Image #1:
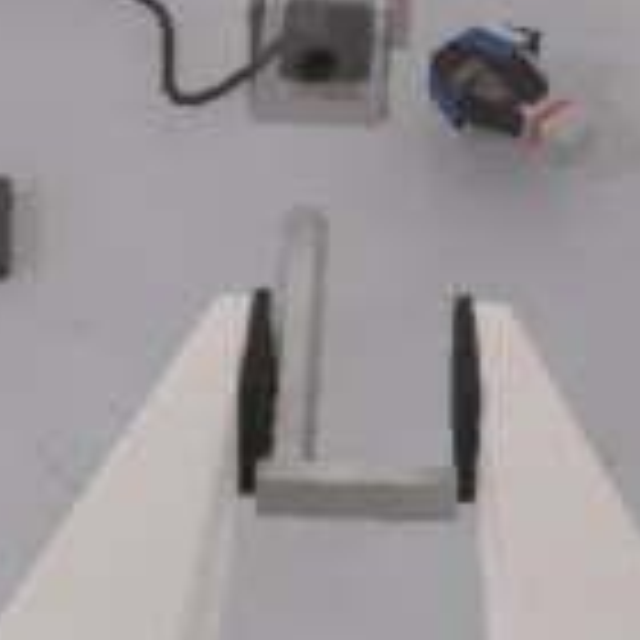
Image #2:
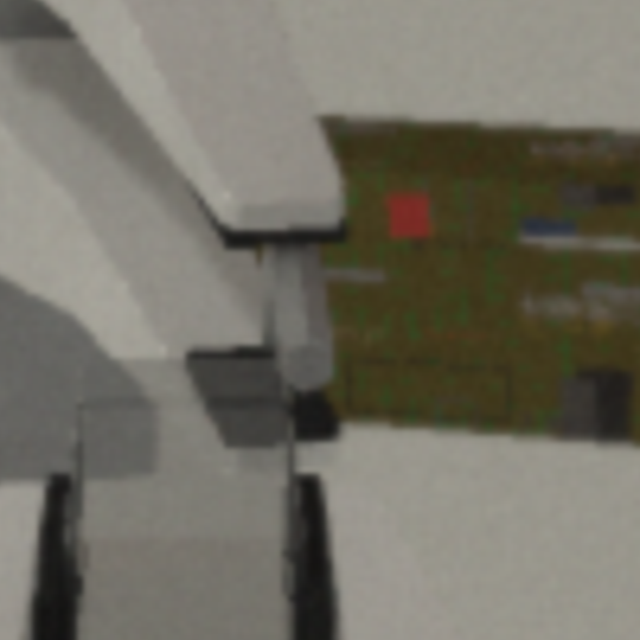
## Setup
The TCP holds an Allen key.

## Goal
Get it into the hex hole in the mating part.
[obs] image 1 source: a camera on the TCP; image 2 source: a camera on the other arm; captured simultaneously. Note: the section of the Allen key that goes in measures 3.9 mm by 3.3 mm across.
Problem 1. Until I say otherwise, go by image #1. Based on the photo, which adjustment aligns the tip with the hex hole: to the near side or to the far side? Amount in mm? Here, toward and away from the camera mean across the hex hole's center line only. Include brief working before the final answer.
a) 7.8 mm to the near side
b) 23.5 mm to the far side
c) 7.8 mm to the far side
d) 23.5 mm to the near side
Image #1: tip at (305, 220), hex hole at (319, 67)
Image #2: tip at (307, 366), hex hole at (184, 459)
Let g be the gap along the axis, d the offset away from image #1's camera, and s the offset to the right in image #1
s ≈ 0.0 mm
In image #1 it looks 13.1 mm out along the axis: 0.48 g + 0.88 d = 13.1
In image #2 it looks 7.8 mm across the axis (right is positive): 1.0 d + 0.06 s = 7.8
Solving: g = 13.0 mm, d = 7.8 mm
Answer: a
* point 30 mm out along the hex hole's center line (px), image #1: (302, 258)
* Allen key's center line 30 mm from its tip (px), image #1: (288, 454)
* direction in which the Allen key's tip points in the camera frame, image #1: [0.02, -0.52, 0.85]
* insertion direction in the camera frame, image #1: [0.02, -0.52, 0.85]
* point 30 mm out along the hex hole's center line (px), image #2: (184, 279)
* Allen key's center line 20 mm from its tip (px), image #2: (294, 259)
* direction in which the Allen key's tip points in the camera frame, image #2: [0.00, 0.35, -0.94]
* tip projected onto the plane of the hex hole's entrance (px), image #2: (317, 451)
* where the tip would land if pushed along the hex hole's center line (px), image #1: (312, 142)
